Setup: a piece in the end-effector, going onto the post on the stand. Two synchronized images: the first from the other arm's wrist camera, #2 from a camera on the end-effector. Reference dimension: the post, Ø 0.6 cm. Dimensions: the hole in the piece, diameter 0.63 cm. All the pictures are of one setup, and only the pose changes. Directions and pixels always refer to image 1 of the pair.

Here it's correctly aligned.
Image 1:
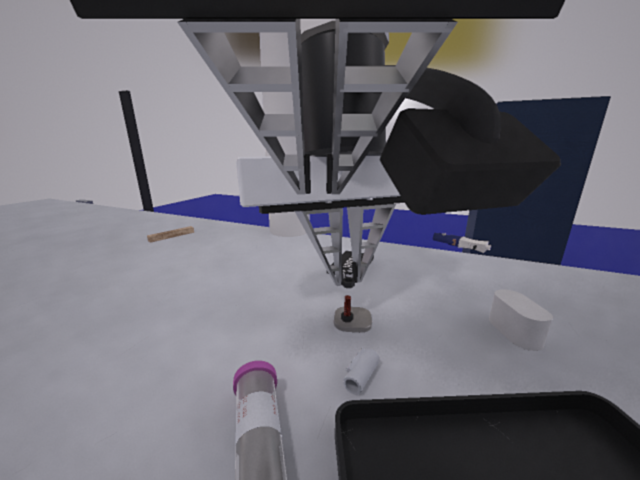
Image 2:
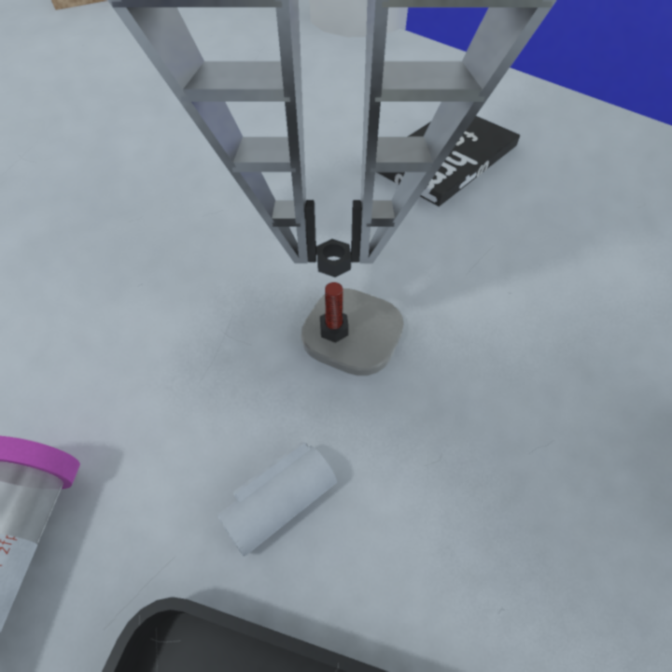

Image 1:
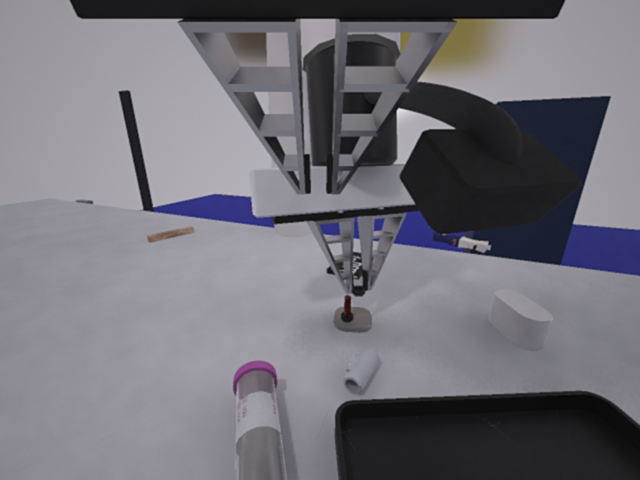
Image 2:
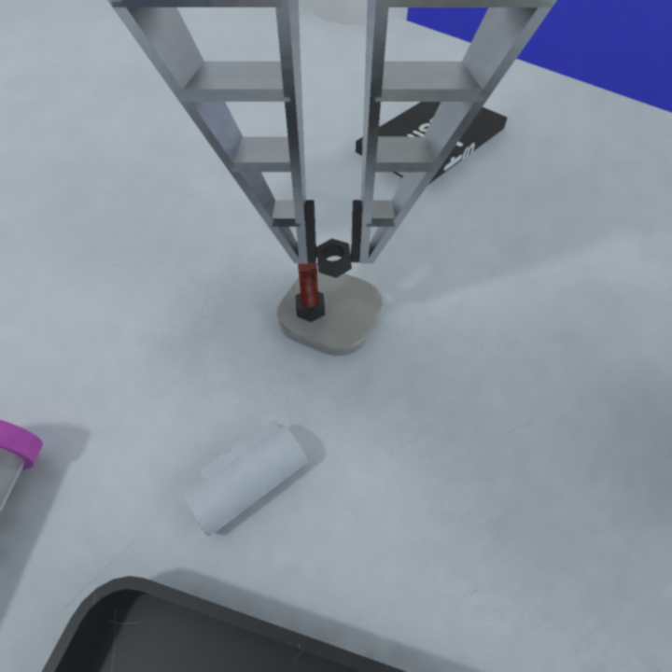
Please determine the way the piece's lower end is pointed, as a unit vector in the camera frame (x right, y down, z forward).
[0.06, 0.92, 0.39]

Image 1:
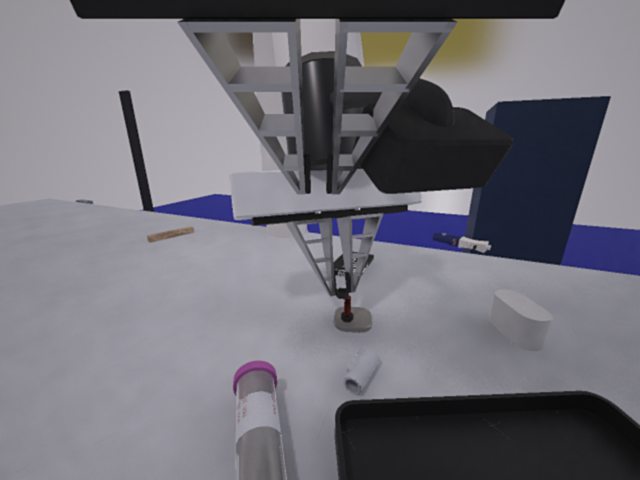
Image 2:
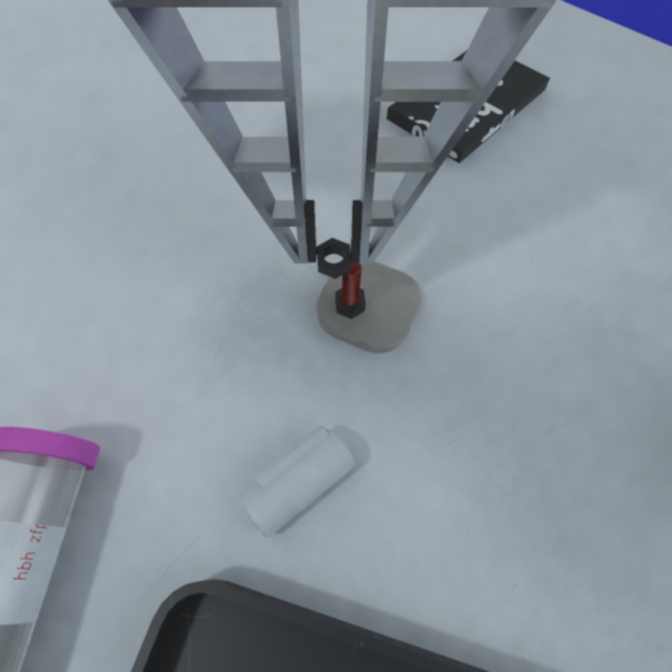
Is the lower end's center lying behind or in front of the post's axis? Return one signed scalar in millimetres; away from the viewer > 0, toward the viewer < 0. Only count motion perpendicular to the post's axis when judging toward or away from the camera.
-2.3
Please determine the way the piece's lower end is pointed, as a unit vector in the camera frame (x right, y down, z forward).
[-0.01, 0.92, 0.38]

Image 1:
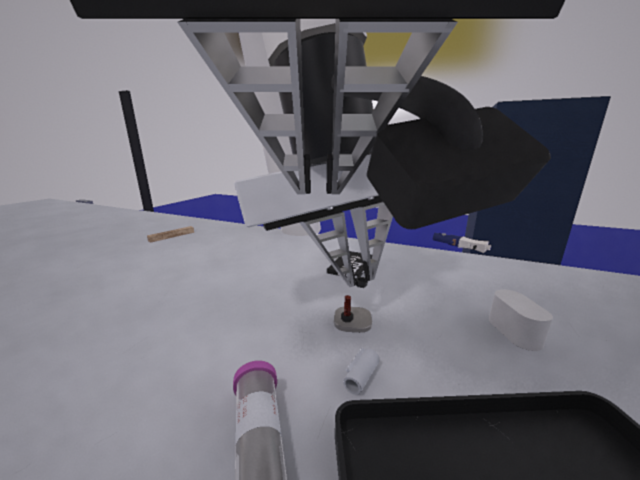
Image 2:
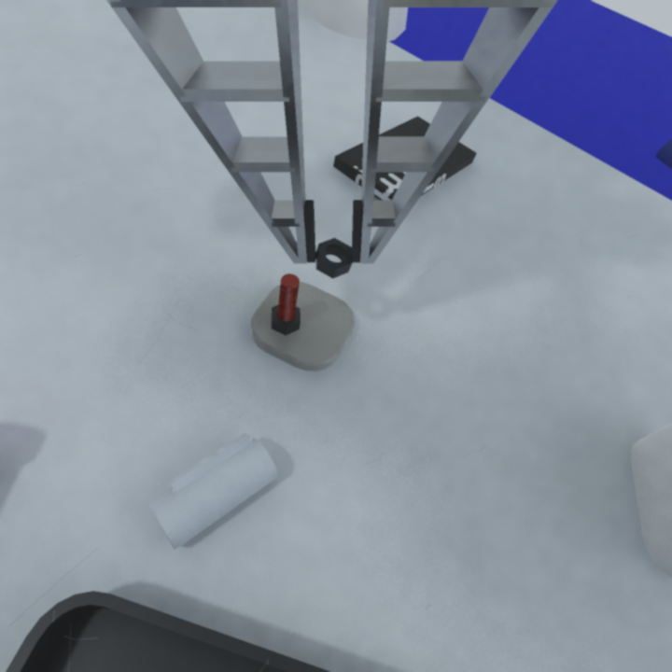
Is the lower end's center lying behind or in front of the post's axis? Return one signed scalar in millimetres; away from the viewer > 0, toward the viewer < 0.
4.8
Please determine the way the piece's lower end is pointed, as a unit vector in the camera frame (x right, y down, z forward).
[-0.10, 0.91, 0.41]

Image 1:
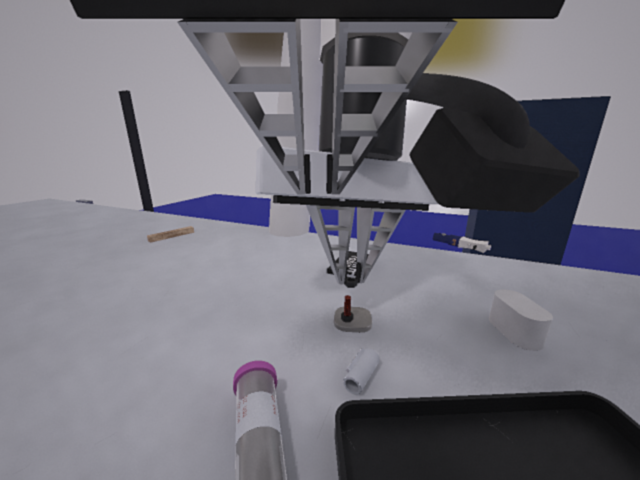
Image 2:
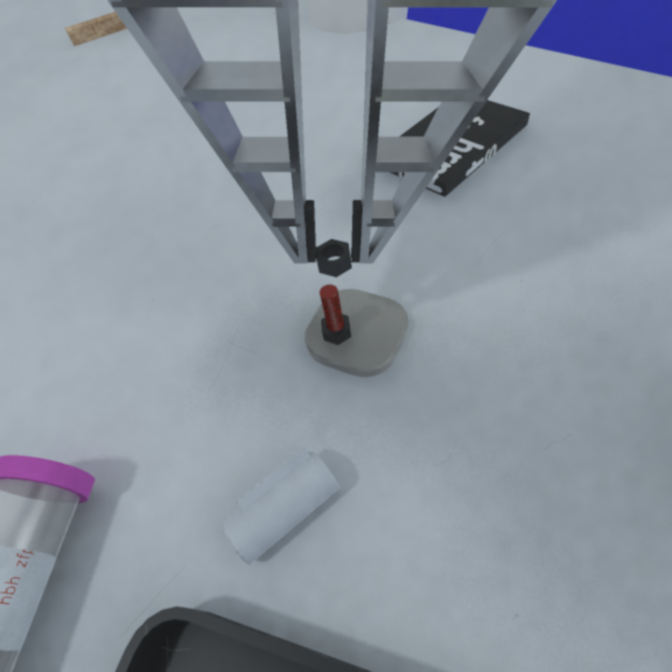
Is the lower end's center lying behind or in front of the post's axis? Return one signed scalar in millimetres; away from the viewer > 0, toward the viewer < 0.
2.8
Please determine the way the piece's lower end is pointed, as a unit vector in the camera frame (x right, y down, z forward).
[0.00, 0.95, 0.33]

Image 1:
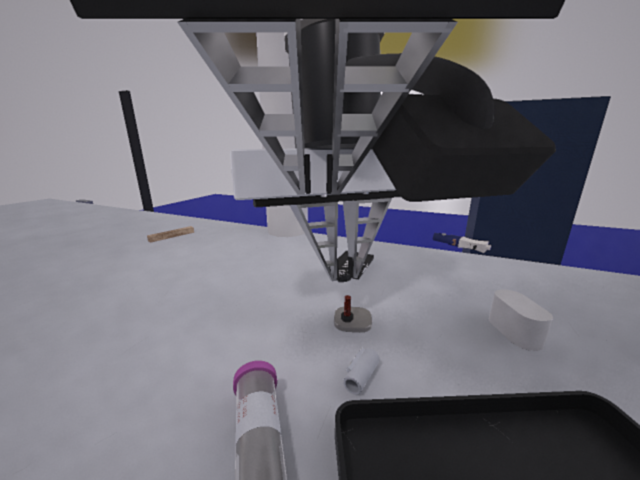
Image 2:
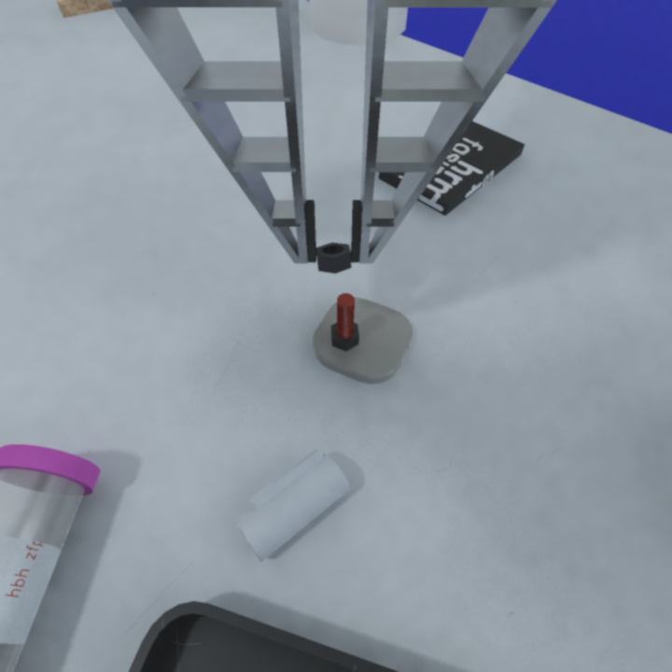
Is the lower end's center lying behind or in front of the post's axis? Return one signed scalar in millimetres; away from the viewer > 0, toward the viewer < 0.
-1.8
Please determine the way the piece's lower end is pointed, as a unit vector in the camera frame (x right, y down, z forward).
[0.19, 0.98, 0.02]
